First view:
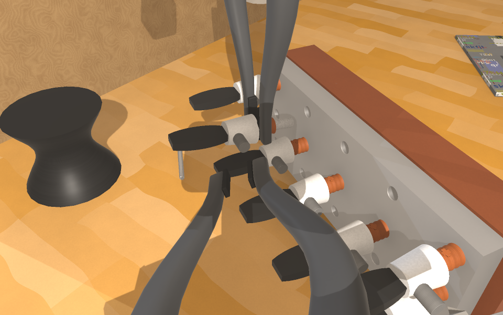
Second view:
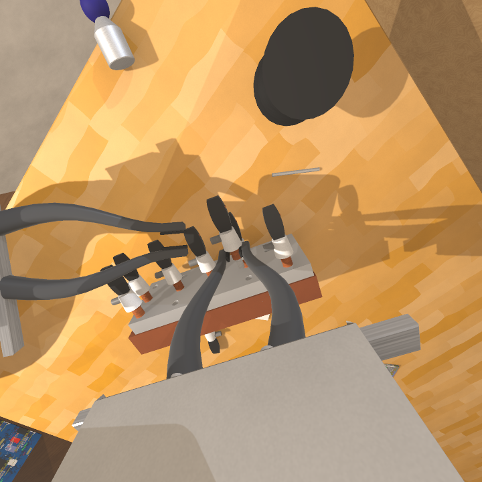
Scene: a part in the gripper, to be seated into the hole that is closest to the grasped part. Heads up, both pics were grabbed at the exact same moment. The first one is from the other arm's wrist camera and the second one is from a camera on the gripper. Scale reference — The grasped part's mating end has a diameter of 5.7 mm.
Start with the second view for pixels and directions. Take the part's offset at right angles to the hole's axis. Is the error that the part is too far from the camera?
Yes
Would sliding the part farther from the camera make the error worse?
Yes
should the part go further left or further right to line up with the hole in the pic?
further right
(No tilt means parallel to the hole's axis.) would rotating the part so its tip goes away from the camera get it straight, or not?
no
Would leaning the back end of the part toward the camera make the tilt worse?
Yes
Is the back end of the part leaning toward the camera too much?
Yes
